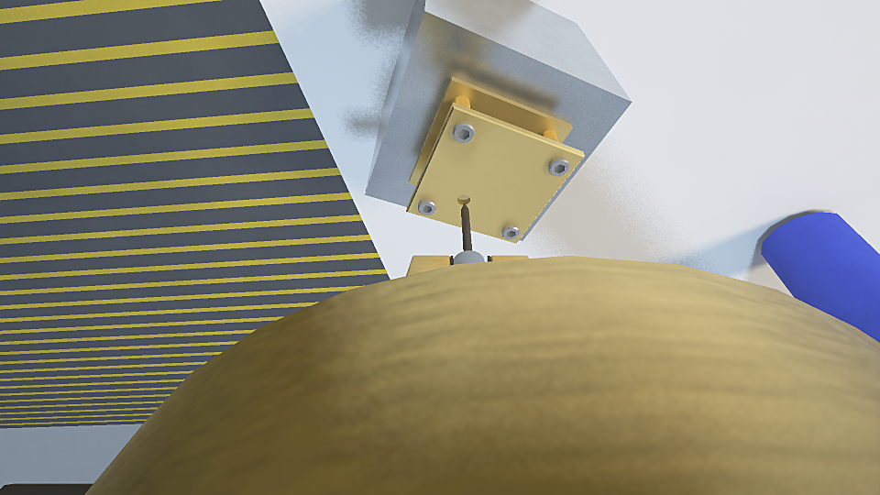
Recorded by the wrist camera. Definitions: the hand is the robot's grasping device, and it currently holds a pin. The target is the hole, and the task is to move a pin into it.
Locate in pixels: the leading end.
[464, 203]
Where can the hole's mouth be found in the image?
[463, 199]
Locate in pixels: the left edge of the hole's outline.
[457, 200]
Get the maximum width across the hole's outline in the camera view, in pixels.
13 px
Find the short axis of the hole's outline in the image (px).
10 px
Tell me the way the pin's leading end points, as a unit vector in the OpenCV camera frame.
[0.01, -0.67, 0.74]
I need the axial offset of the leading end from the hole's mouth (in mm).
10 mm
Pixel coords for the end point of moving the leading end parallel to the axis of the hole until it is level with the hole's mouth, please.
[463, 181]
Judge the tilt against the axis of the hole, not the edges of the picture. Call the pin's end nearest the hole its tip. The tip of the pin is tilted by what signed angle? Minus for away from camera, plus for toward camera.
-5°
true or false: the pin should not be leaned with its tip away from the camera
true
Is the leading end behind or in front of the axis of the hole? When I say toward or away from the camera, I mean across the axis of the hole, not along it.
in front
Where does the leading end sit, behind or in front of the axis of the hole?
in front
